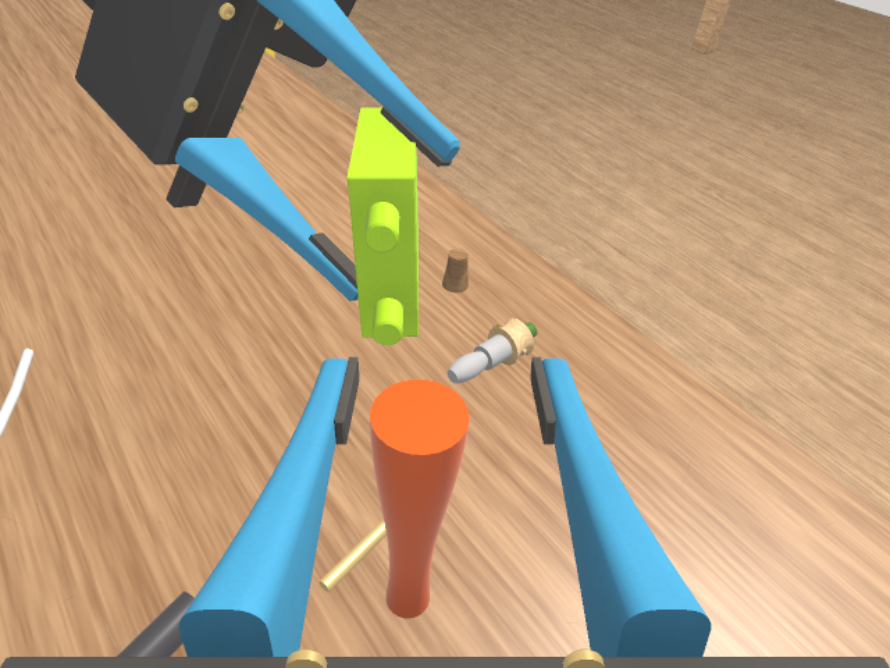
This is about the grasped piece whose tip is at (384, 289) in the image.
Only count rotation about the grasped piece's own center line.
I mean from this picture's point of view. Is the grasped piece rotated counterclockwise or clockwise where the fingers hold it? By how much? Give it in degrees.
counterclockwise, 31.6°
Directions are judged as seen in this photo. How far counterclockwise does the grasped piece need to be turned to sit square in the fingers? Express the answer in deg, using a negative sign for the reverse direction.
-31.6
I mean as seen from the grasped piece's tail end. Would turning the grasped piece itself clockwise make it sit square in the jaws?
no
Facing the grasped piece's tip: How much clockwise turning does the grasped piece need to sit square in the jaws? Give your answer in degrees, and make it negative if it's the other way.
31.6
